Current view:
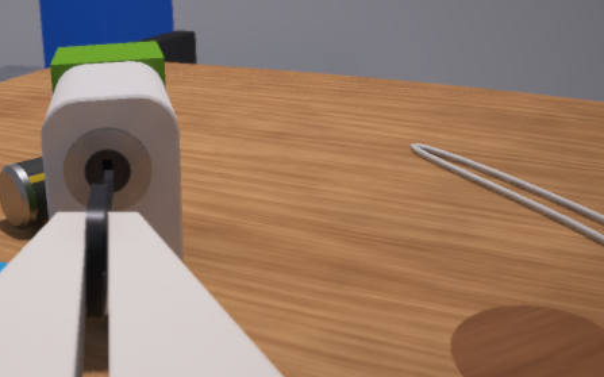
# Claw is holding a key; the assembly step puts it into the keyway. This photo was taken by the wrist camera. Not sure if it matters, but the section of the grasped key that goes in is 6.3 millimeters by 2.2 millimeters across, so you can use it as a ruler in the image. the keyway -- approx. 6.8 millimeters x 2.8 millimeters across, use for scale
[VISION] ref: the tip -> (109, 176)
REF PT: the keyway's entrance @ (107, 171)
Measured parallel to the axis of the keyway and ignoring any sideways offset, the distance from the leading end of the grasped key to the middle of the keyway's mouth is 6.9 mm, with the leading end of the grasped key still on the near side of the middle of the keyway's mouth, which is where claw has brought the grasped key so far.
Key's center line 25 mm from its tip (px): (103, 214)
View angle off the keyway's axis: 19 deg
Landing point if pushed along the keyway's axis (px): (109, 168)
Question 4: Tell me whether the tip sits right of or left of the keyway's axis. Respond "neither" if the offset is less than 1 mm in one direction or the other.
neither
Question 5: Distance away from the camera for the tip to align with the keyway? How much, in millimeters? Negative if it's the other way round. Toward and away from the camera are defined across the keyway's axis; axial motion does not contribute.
1.0
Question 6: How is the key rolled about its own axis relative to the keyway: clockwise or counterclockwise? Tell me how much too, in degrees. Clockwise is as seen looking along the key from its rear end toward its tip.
4 deg clockwise
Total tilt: 3 deg
